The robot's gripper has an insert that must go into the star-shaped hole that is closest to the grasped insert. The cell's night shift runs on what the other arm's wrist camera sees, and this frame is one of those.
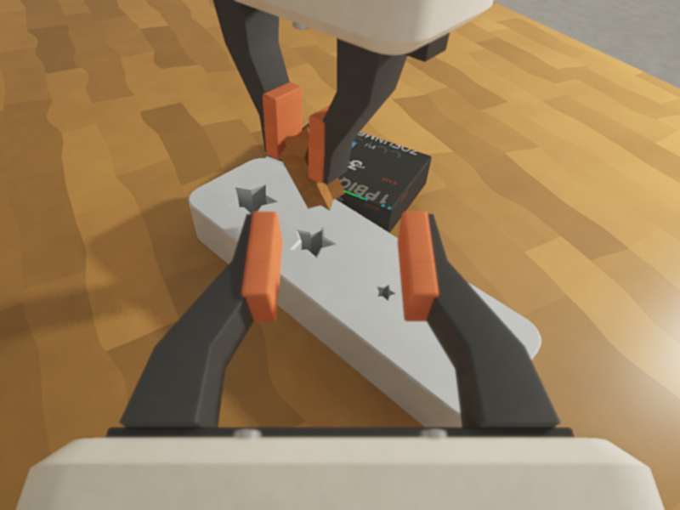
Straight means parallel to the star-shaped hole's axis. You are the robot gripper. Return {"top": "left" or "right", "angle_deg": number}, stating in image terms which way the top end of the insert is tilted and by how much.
{"top": "left", "angle_deg": 19}

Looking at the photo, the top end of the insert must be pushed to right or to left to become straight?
right

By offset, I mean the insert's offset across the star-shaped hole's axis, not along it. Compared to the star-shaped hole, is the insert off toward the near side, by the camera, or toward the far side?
Toward the far side, 11.6 mm.

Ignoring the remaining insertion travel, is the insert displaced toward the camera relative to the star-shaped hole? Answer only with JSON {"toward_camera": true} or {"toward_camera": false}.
{"toward_camera": false}

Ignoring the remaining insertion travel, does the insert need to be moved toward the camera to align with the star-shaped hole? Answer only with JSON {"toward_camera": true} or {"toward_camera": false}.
{"toward_camera": true}

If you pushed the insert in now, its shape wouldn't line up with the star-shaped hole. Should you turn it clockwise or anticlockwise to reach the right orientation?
Turn it clockwise.

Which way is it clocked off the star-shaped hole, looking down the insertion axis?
Counterclockwise

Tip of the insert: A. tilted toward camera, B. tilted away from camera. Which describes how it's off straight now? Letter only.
B

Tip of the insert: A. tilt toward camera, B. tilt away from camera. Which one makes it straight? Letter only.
A

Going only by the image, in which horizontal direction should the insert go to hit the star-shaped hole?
Leftward
